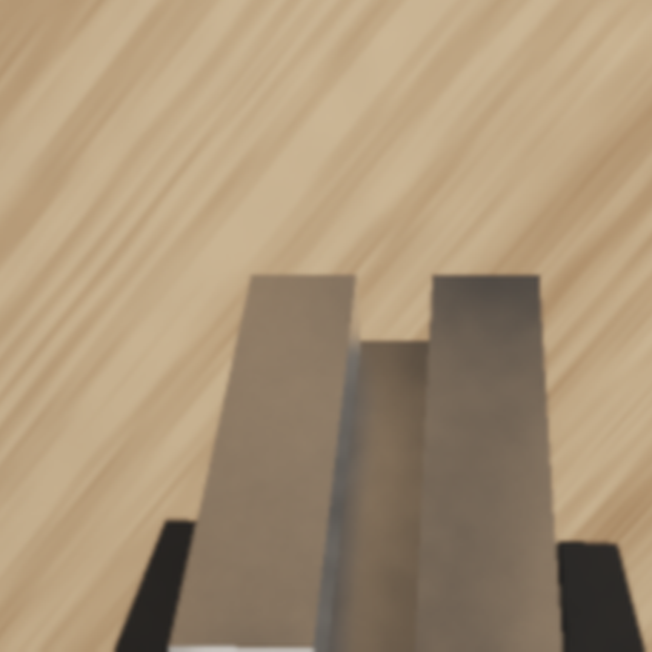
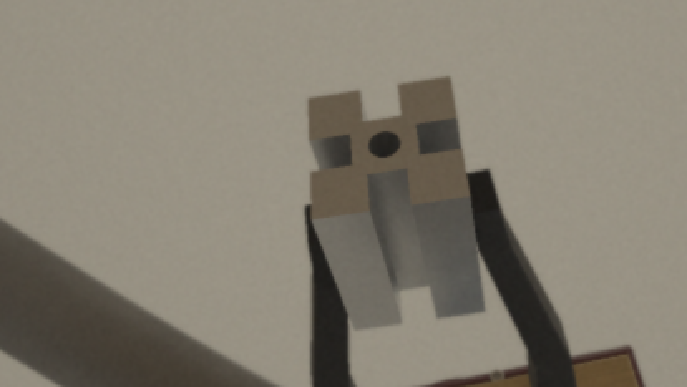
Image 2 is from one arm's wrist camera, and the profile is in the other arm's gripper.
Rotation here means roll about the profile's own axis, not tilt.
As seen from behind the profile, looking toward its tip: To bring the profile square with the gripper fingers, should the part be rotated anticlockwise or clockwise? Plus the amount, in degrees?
3 degrees clockwise
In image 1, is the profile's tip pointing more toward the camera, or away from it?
Away
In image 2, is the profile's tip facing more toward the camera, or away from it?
Toward
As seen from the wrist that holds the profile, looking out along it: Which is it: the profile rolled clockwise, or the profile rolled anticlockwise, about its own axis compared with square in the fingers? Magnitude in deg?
3 degrees anticlockwise
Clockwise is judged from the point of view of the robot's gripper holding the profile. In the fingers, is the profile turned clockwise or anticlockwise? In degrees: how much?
3 degrees anticlockwise
